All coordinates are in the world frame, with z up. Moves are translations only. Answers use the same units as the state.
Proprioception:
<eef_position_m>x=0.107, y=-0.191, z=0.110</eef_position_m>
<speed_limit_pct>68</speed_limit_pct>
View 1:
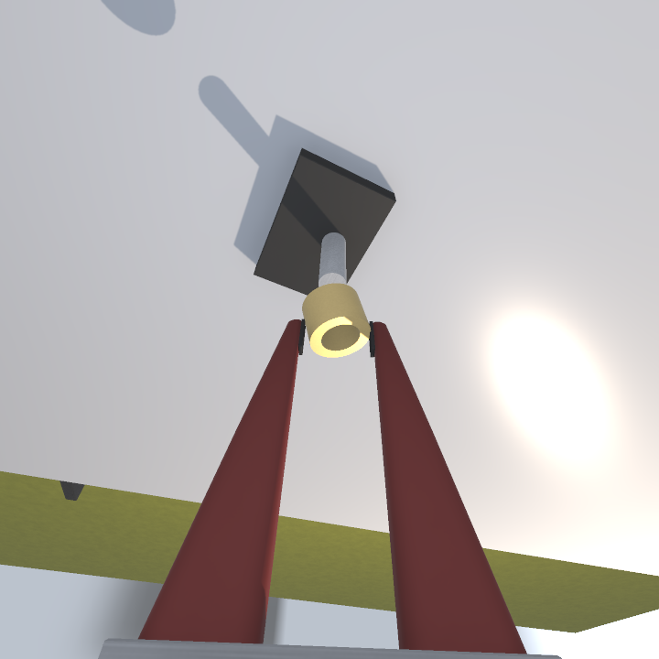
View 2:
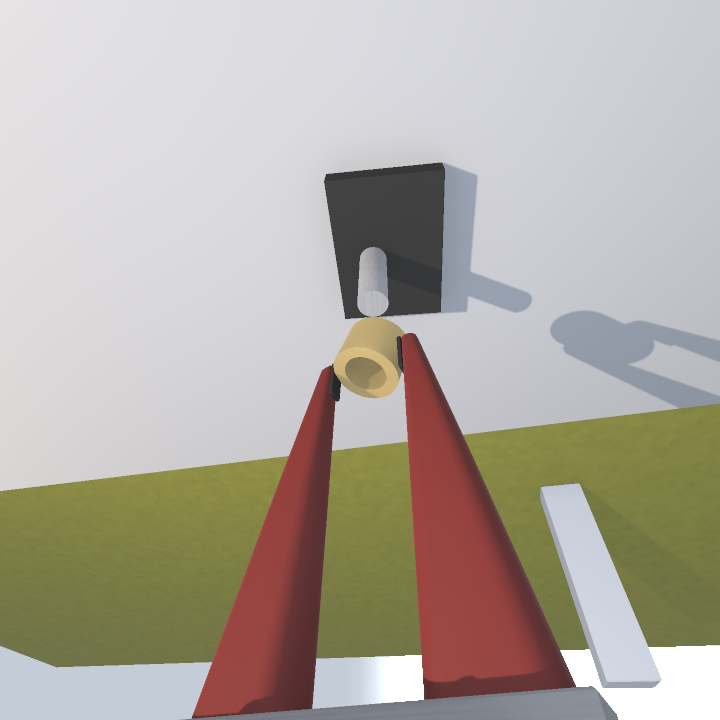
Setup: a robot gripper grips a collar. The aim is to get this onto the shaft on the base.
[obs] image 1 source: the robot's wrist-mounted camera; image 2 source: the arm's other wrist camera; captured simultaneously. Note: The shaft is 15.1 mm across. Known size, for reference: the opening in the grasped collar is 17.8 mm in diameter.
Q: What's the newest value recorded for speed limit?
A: 68%
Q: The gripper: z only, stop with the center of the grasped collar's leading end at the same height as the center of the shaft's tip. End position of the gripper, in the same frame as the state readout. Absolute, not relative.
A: x=0.107, y=-0.191, z=0.086
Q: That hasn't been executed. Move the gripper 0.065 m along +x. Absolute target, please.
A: x=0.172, y=-0.191, z=0.110
